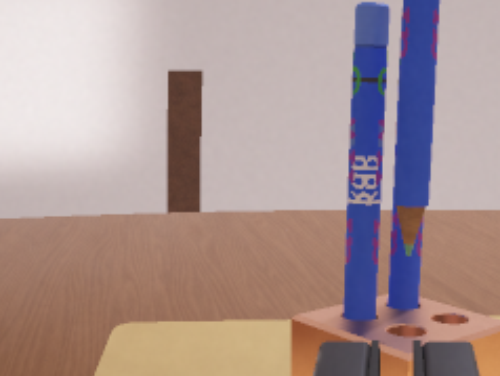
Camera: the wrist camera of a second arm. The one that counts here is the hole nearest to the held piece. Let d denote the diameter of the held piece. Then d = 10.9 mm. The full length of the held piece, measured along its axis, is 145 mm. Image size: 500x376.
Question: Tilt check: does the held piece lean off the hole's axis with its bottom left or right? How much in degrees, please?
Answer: 0 degrees
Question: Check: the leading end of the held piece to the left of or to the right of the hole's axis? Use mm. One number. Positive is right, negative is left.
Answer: -1
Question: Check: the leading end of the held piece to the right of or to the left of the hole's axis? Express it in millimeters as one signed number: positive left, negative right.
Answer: 1
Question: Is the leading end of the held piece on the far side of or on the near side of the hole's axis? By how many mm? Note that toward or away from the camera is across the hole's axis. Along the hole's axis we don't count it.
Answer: Can't tell exactly from this view: somewhere between 8 mm to the near side and 2 mm to the far side. A closer look or another angle would help.
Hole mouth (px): (406, 330)
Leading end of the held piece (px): (408, 256)
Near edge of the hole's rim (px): (406, 336)
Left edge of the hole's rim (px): (387, 329)
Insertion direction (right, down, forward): [-0.05, 0.96, 0.27]
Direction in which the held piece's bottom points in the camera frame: [-0.05, 0.96, 0.27]
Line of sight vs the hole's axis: 73 degrees
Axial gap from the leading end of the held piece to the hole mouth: 24 mm
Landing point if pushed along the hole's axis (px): (404, 329)
